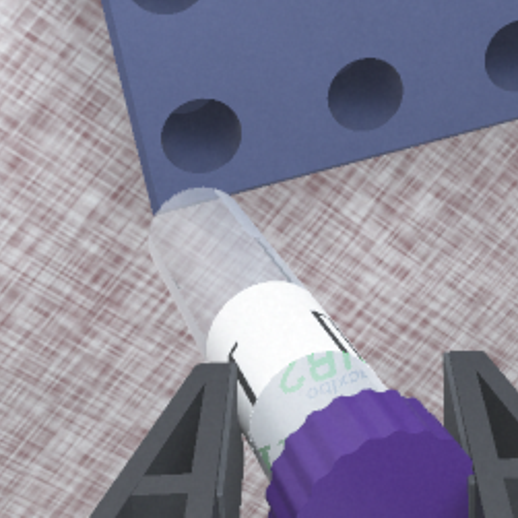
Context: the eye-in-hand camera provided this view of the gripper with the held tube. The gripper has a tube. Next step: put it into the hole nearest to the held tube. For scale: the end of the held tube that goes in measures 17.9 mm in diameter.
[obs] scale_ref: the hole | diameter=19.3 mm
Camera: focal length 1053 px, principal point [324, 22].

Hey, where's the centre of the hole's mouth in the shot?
[201, 136]

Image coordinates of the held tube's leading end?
[196, 232]

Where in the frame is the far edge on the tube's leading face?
[209, 270]

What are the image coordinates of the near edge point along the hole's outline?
[190, 100]

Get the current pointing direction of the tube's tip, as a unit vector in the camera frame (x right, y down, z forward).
[-0.35, -0.19, 0.92]

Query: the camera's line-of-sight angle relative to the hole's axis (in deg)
25.0

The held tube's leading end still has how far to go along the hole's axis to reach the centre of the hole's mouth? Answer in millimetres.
59.5 mm

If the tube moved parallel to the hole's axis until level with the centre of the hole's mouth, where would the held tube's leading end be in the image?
[161, 109]

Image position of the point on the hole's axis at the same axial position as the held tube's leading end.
[246, 264]

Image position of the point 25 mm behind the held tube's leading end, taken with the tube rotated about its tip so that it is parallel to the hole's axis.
[217, 309]

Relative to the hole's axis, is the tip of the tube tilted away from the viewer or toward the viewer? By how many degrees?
4.4° away

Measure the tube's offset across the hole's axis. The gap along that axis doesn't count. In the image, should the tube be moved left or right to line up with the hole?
Right

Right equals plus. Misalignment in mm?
-7.0 mm

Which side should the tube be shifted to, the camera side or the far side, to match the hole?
The far side, 9.8 mm.

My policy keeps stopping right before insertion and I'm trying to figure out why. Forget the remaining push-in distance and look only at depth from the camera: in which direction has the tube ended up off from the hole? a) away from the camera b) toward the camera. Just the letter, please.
b

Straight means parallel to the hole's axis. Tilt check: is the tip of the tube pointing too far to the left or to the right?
left

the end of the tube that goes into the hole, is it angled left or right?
left

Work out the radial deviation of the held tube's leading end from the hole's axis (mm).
12.0
